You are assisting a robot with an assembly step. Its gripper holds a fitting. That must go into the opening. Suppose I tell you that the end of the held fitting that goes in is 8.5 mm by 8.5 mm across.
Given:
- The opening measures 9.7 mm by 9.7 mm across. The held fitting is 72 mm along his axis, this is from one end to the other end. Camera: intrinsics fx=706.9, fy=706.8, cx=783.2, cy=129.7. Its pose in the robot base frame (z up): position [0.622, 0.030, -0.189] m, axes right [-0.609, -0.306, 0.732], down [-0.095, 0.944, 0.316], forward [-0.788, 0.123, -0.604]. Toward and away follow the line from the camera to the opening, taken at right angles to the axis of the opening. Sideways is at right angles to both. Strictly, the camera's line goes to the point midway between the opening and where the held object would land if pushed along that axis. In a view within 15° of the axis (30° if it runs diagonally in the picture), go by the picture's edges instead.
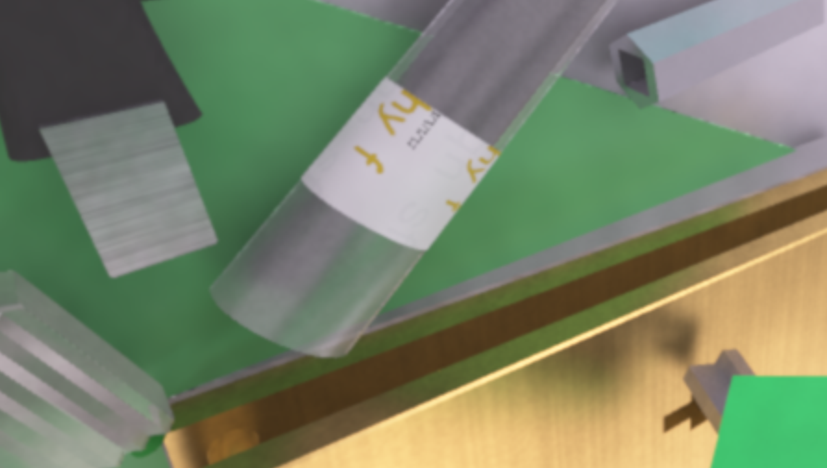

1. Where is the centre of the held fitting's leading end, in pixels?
[705, 369]
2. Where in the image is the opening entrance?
[687, 411]
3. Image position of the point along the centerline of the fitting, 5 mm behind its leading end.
[721, 392]
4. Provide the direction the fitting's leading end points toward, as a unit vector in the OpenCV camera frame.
[-0.56, -0.51, 0.66]
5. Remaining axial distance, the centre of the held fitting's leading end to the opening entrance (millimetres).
3.6 mm
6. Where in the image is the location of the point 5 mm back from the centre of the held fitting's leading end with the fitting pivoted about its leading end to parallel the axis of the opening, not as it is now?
[724, 387]
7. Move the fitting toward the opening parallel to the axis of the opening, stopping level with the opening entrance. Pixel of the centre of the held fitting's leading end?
[692, 357]
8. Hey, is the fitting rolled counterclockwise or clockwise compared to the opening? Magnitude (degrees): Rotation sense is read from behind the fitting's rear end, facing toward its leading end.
clockwise, 21°
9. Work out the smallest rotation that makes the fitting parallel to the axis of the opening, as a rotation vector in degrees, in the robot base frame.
[11, -3, -1]
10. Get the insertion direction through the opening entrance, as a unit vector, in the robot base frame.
[-0.08, -0.03, -1.00]
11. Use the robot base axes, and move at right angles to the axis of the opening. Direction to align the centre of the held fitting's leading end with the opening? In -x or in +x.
-x
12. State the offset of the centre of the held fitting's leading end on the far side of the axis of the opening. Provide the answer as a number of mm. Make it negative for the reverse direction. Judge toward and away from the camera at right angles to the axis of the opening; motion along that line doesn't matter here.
-9.2
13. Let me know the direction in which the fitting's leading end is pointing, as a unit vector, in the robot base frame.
[-0.13, -0.23, -0.96]
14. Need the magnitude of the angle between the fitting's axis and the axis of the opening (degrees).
12°
